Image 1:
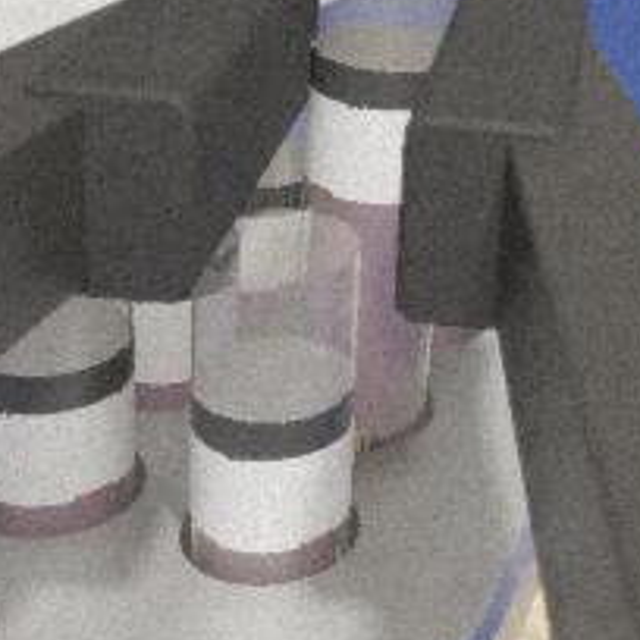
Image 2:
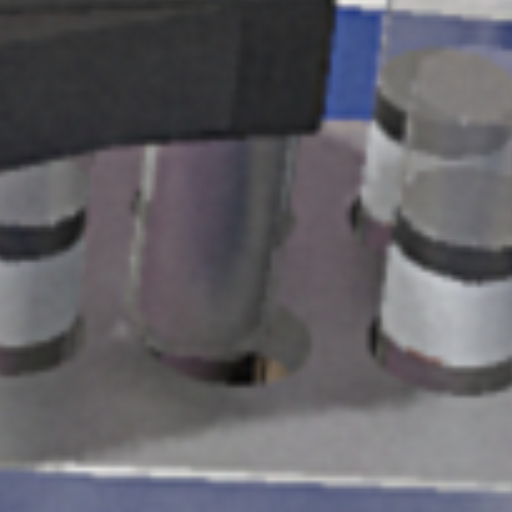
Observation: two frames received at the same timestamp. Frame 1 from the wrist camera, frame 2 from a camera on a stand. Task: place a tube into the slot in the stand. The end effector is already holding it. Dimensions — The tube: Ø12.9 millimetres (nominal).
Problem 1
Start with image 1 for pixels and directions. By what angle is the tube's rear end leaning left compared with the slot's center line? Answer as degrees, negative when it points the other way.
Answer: -2.3

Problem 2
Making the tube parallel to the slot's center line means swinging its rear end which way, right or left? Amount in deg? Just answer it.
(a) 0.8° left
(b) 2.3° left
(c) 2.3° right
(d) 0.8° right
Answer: b

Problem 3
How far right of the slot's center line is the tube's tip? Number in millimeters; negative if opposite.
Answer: 0

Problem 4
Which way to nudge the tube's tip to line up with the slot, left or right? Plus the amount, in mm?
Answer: 0 mm

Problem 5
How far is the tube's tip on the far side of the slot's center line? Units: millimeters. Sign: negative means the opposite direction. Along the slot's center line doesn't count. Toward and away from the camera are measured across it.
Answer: -3

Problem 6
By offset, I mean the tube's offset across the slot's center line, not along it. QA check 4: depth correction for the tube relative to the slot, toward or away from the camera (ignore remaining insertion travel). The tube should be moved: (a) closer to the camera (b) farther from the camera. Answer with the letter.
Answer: b
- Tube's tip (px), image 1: (355, 407)
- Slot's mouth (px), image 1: (359, 406)
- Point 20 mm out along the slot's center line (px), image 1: (367, 221)
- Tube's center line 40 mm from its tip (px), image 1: (391, 9)
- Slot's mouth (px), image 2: (227, 336)
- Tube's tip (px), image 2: (197, 322)
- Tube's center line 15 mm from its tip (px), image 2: (217, 180)
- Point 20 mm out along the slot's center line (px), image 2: (249, 142)
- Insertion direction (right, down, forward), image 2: [-0.08, 0.86, 0.50]
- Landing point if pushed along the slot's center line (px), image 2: (195, 339)
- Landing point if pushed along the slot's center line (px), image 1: (354, 423)

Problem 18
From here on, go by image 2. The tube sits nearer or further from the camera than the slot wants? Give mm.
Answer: Nearer, 1 mm.

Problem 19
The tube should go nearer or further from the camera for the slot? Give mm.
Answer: Further, 1 mm.
